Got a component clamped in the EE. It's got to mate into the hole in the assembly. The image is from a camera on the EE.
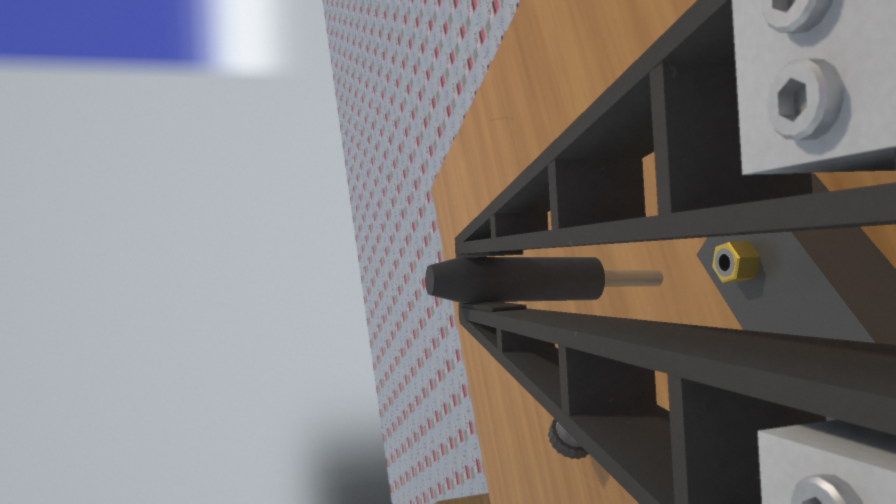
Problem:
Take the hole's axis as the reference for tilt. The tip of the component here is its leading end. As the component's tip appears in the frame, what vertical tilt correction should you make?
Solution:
Tip tilted up

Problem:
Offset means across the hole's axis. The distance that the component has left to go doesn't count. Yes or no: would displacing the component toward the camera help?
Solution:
Yes

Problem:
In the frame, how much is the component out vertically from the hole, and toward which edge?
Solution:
2.7 mm, toward the bottom edge

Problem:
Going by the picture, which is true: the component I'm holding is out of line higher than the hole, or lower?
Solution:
lower

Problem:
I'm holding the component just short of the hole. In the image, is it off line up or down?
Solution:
down
